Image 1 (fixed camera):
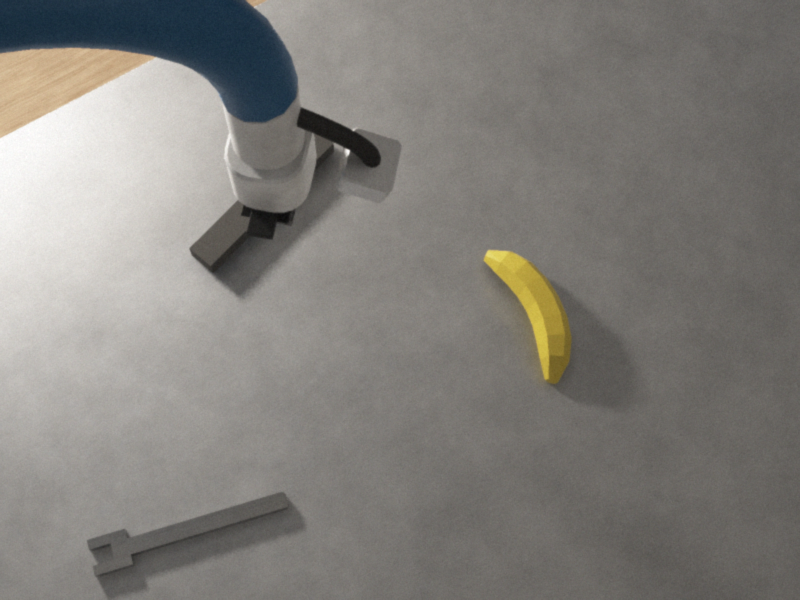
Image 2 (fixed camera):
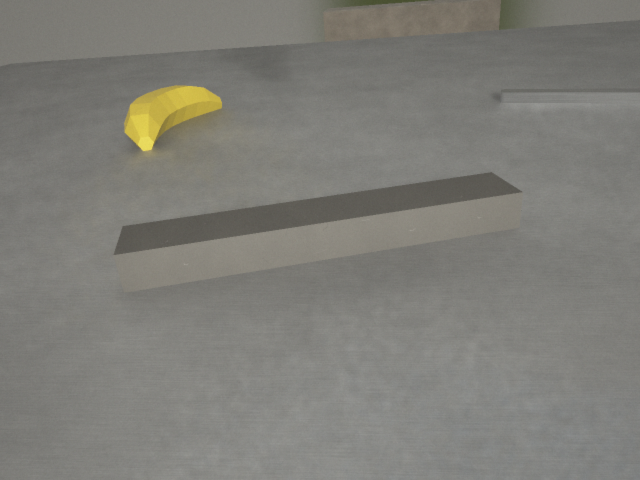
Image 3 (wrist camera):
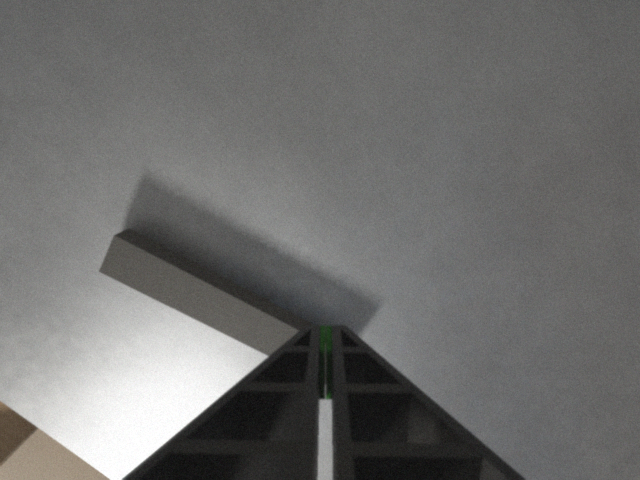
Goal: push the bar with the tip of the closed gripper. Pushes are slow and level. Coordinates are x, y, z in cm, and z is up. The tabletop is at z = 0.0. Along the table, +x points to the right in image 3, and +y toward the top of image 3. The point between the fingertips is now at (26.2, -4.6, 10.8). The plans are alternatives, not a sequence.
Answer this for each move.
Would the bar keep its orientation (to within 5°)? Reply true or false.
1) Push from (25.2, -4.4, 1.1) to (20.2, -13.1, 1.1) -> false
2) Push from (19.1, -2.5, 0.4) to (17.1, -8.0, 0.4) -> false
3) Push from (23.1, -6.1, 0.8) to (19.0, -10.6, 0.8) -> false
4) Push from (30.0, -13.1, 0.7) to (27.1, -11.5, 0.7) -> true
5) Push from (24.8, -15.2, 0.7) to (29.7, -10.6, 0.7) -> false
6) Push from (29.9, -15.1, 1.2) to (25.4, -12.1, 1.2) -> true
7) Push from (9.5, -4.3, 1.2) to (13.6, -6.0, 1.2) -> true
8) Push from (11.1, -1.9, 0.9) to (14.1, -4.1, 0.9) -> true
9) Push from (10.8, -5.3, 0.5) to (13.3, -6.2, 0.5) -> true
